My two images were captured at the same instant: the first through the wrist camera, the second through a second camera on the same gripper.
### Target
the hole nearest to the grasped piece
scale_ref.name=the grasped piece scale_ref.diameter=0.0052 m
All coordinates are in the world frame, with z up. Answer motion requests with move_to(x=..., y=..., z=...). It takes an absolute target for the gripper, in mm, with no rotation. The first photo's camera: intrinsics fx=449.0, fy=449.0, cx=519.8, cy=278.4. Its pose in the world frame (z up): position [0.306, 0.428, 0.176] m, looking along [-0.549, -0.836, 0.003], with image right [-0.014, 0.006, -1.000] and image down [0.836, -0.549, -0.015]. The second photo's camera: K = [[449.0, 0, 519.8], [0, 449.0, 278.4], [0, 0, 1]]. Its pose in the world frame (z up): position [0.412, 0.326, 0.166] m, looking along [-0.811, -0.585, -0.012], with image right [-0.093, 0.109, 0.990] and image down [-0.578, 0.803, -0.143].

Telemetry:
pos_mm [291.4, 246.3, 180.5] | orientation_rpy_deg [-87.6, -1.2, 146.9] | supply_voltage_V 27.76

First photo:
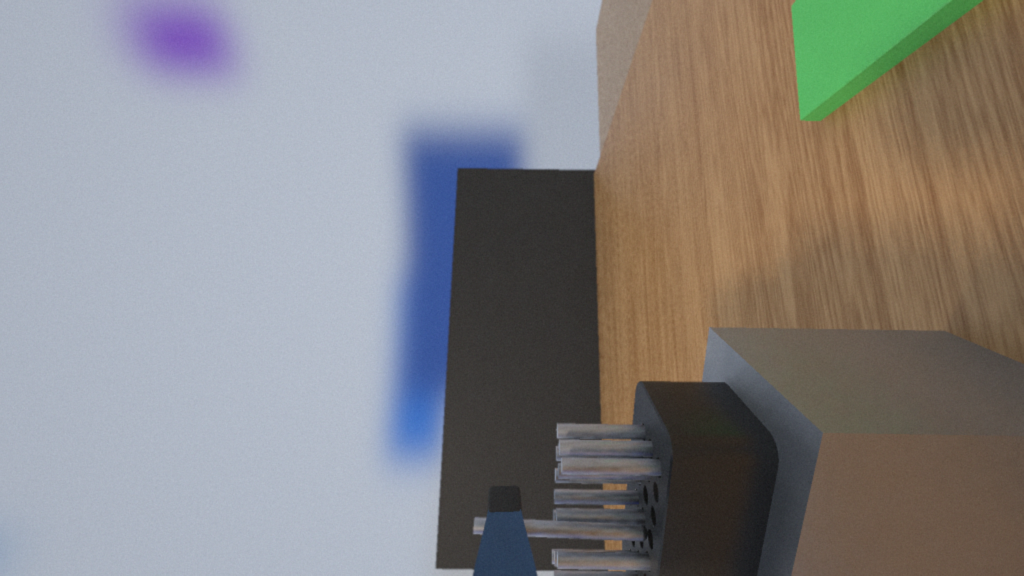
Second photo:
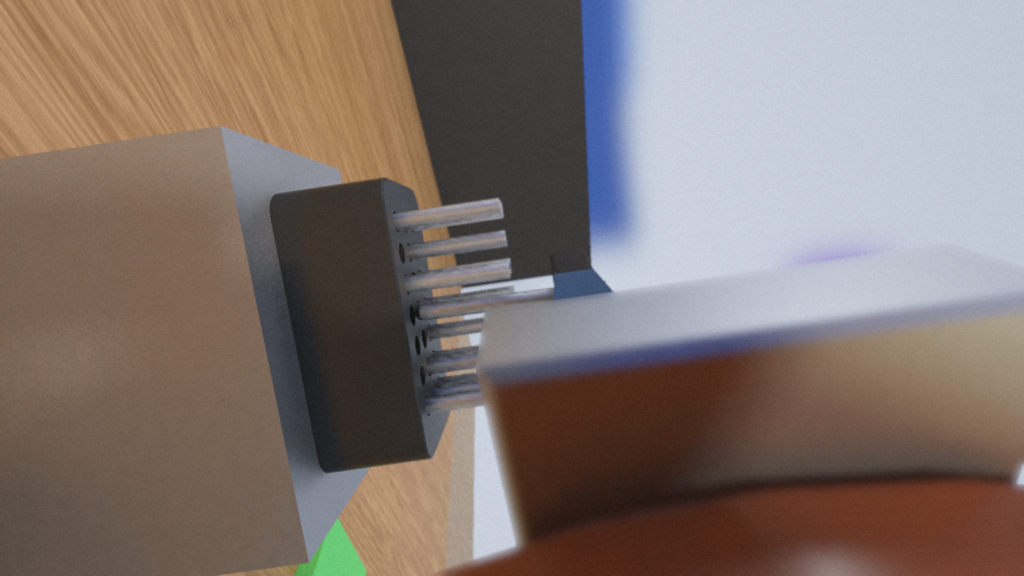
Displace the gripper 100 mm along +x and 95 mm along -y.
move_to(x=391.4, y=151.3, z=180.5)
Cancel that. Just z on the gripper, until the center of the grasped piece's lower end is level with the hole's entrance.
move_to(x=291.4, y=246.3, z=180.3)
